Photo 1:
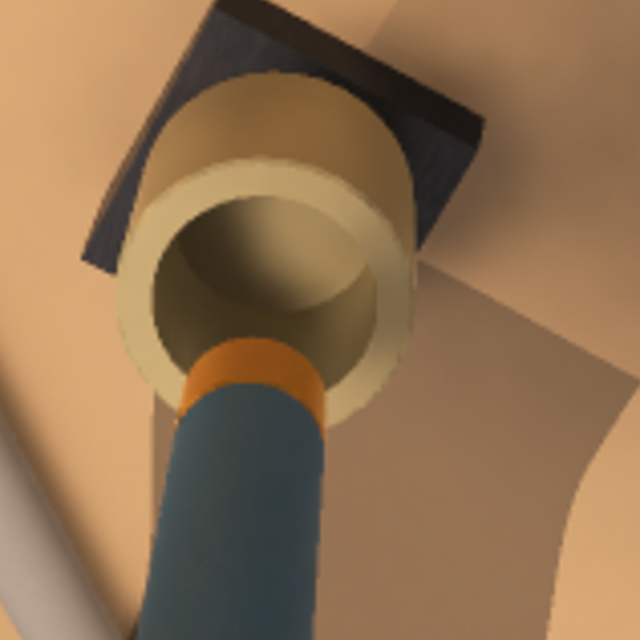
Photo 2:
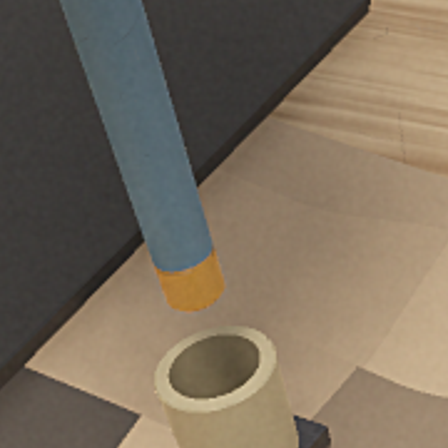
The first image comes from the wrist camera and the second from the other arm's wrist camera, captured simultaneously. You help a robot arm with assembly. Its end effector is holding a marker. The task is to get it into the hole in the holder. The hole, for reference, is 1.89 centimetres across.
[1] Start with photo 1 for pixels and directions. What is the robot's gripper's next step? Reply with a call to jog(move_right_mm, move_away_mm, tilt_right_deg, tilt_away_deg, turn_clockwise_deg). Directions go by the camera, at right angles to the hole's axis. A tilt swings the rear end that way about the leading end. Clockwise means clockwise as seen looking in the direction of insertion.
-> jog(-0.2, -1.1, 0, 0, 0)
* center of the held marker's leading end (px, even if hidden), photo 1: [254, 399]
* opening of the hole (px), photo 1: [264, 303]
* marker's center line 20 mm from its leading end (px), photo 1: [240, 516]
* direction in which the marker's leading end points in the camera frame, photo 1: [0.01, -0.43, 0.90]
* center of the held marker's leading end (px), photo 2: [196, 295]
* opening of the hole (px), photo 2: [214, 365]
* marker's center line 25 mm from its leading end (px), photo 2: [157, 173]
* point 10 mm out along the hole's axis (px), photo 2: [200, 326]
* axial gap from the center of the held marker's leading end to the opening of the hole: 17 mm
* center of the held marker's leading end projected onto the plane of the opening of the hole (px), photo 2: [219, 365]
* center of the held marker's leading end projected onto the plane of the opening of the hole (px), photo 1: [265, 316]
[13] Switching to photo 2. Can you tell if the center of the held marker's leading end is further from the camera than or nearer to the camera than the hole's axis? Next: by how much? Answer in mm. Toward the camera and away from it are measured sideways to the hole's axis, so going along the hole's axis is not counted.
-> 0 mm
